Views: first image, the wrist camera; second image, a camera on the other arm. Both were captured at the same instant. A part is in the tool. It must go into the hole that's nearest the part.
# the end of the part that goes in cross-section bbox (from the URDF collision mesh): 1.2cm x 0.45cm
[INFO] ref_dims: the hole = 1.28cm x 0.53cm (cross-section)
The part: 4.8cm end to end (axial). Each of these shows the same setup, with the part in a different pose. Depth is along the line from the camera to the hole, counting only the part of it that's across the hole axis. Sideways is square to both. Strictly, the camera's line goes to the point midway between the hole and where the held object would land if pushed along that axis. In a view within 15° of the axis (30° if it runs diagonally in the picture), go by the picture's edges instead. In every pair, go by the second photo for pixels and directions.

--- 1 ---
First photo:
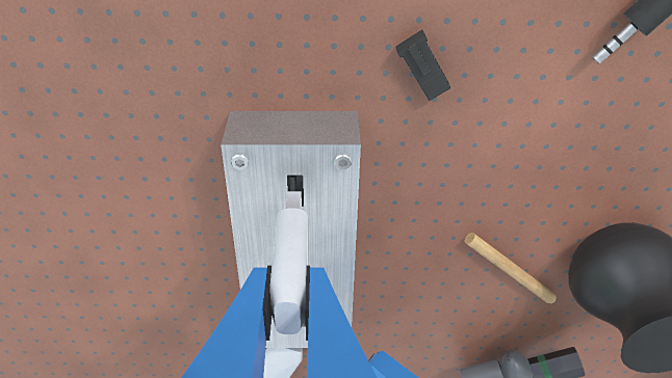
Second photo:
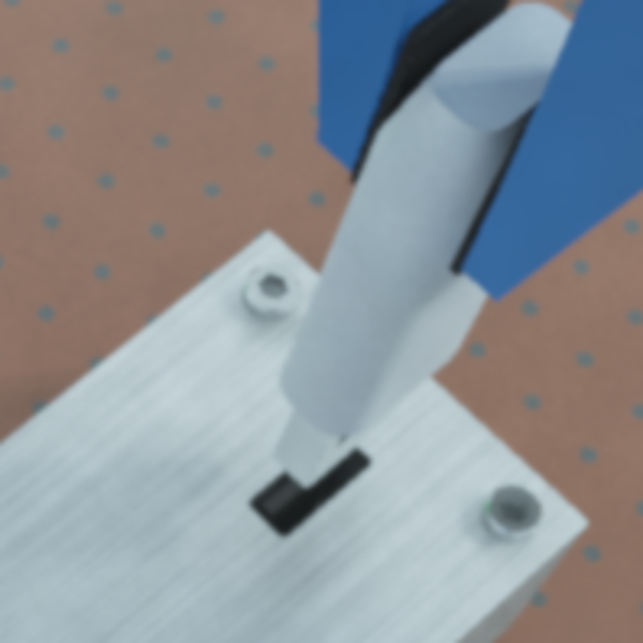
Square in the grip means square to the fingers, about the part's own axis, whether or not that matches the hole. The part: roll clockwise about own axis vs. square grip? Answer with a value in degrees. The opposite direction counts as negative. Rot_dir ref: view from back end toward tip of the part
0
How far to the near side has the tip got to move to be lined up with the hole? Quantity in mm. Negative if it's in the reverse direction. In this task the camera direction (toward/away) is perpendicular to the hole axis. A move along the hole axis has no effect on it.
0
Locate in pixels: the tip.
[332, 435]

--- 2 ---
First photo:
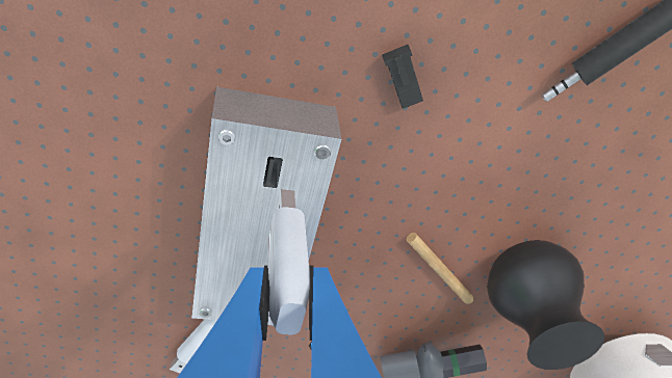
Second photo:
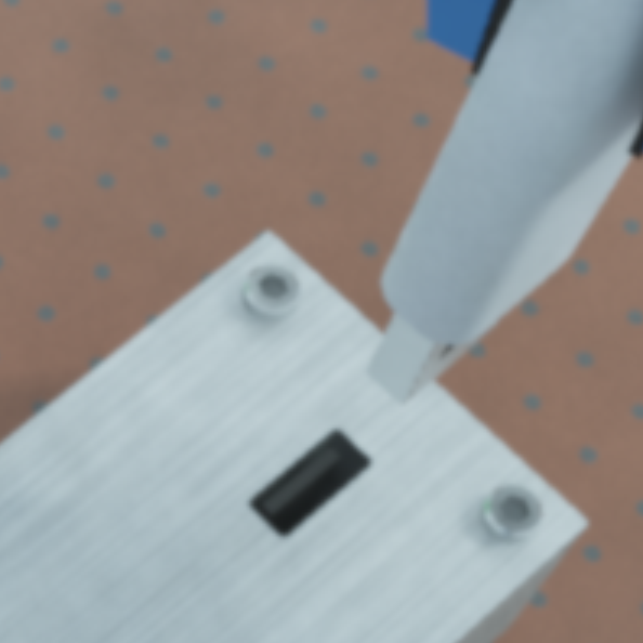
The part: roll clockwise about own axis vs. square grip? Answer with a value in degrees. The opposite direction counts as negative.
12
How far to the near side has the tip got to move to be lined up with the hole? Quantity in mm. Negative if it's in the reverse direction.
2
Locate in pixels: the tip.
[429, 349]

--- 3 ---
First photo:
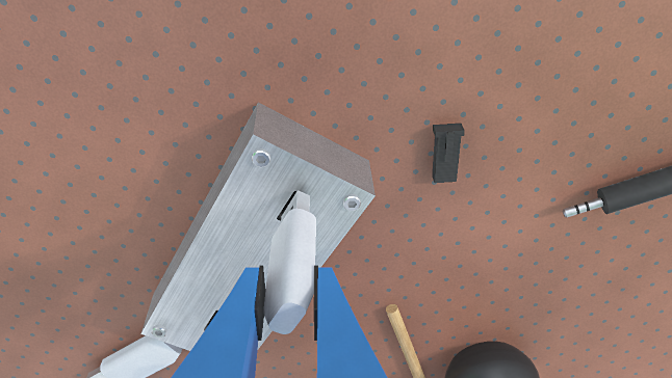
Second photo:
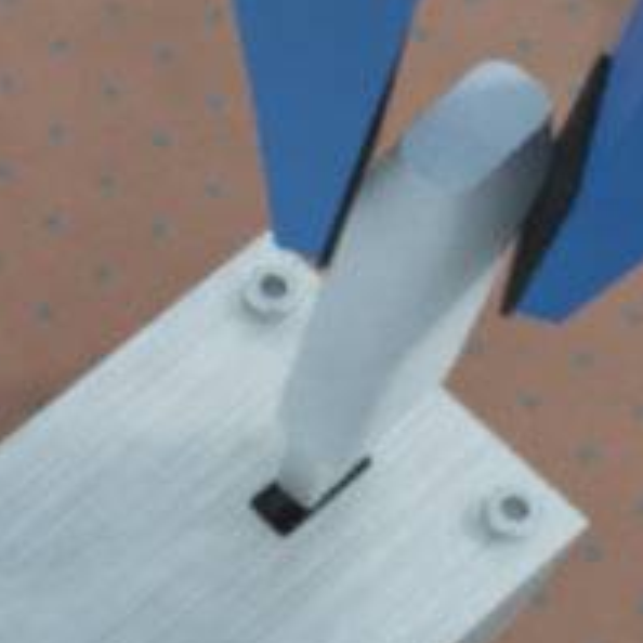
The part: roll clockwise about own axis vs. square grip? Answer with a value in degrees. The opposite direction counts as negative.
28
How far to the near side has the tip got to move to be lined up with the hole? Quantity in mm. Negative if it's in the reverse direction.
2
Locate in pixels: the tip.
[332, 456]

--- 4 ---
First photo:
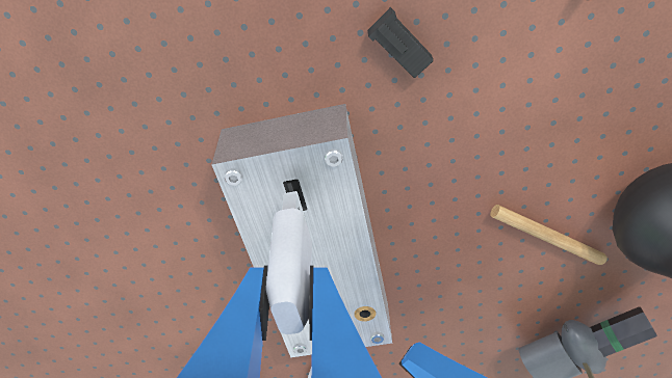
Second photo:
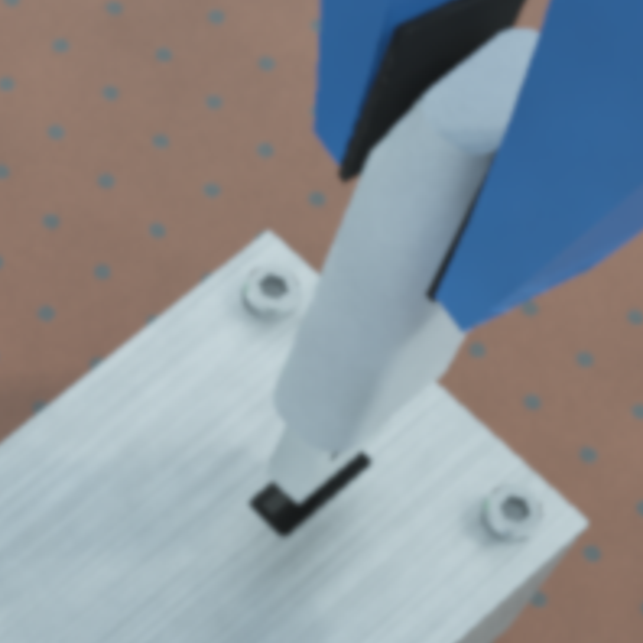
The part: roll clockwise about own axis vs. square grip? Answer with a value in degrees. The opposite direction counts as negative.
-13
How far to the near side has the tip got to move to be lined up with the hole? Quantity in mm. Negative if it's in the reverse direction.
0
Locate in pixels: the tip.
[324, 451]

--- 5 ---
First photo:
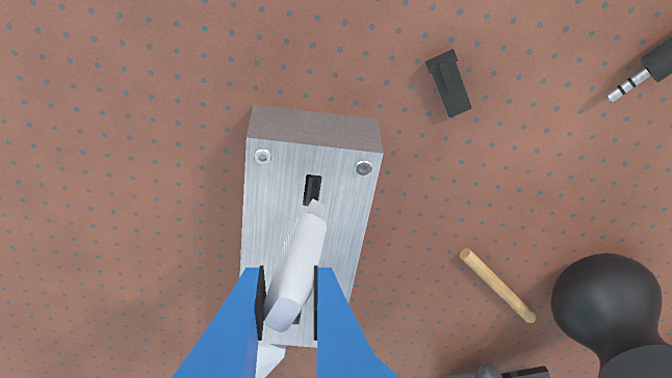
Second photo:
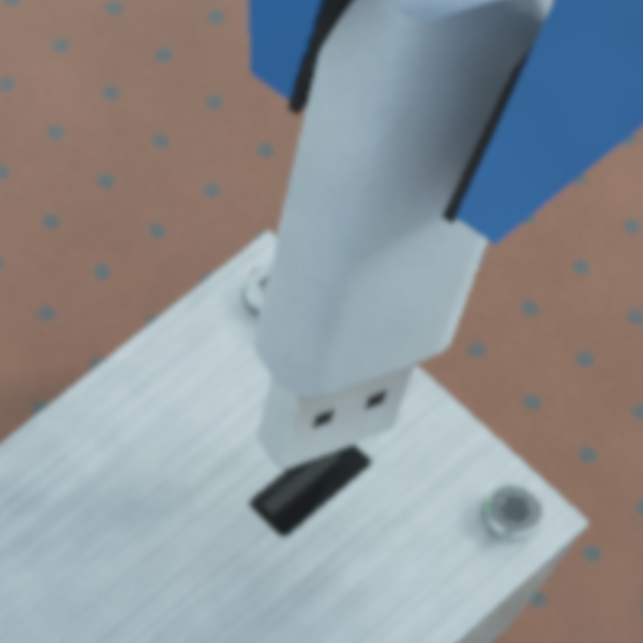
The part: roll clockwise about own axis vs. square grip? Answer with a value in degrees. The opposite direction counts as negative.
27
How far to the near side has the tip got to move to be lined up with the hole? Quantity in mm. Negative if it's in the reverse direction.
-2
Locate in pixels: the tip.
[324, 433]
